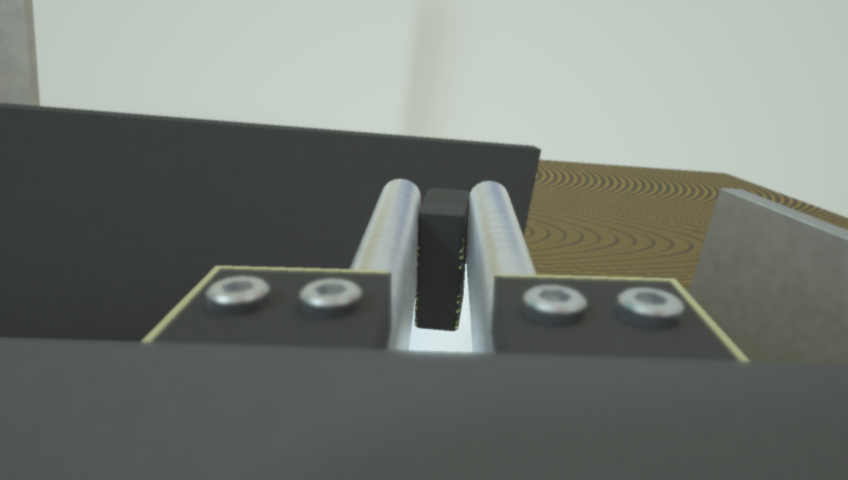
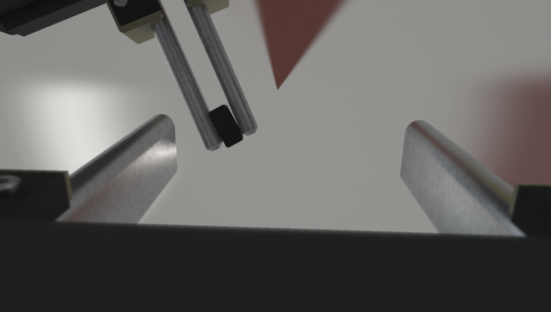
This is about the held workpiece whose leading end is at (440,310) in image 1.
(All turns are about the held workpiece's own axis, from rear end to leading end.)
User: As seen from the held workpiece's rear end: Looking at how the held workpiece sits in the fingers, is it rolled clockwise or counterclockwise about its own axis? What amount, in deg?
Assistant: Clockwise, 5°

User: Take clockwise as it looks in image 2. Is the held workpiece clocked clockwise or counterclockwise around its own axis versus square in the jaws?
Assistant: Counterclockwise

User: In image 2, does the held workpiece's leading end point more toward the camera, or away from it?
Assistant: Toward
